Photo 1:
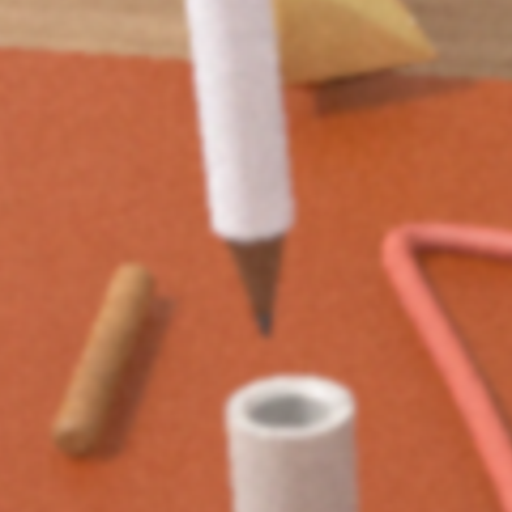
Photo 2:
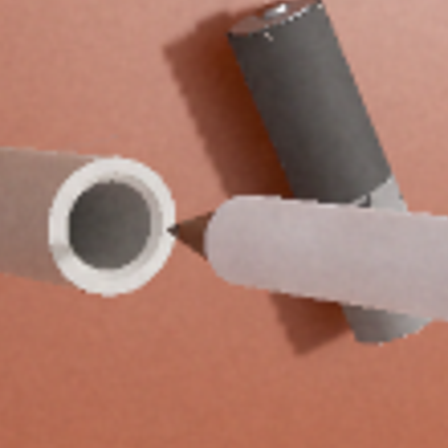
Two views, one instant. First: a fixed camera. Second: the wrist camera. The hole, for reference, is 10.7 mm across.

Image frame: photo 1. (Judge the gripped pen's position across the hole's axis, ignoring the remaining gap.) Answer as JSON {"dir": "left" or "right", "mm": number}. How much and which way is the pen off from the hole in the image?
{"dir": "left", "mm": 2}
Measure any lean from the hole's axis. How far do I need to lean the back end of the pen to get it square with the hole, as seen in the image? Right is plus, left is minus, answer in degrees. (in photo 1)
2°
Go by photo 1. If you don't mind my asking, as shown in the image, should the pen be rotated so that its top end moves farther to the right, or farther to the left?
Its top end should move 2° farther to the right.
